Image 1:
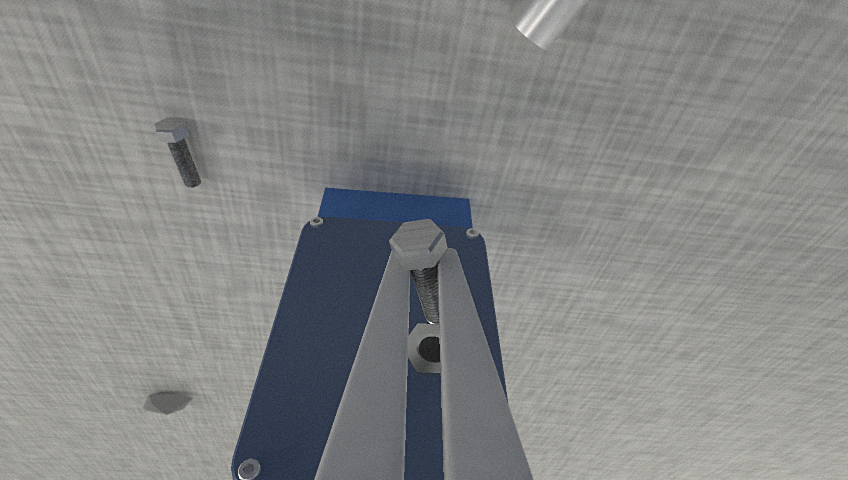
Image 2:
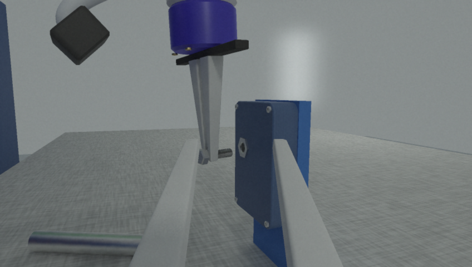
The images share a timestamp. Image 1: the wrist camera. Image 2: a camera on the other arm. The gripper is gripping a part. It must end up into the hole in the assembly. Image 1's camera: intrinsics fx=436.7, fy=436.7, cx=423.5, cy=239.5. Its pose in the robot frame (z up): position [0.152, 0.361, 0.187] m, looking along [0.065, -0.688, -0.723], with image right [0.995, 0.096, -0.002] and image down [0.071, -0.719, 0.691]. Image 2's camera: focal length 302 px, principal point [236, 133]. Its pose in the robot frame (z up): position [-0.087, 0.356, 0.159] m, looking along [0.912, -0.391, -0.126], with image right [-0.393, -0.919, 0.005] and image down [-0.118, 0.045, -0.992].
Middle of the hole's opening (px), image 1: [433, 347]
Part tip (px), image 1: [437, 314]
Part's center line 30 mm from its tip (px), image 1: [418, 245]
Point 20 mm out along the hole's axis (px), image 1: [441, 309]
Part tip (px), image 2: [230, 152]
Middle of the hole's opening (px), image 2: [242, 147]
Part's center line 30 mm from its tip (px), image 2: [202, 156]
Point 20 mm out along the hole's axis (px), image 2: [222, 148]
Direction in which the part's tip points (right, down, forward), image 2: [0.77, -0.08, 0.63]
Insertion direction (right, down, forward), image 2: [0.92, -0.04, 0.39]
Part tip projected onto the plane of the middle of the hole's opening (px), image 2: [242, 151]
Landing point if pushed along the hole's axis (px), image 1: [433, 337]
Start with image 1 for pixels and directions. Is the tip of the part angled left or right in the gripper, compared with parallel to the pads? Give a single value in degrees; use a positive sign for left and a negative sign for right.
-11
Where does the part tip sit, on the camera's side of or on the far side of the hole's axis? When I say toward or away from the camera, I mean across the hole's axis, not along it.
Far side
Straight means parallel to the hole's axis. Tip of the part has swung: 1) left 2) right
2
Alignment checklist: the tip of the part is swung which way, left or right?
right
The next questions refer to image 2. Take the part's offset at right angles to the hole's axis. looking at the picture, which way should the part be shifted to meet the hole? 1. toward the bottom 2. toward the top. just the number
2
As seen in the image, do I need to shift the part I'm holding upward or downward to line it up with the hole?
upward
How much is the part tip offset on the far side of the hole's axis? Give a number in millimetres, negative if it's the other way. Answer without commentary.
0.8
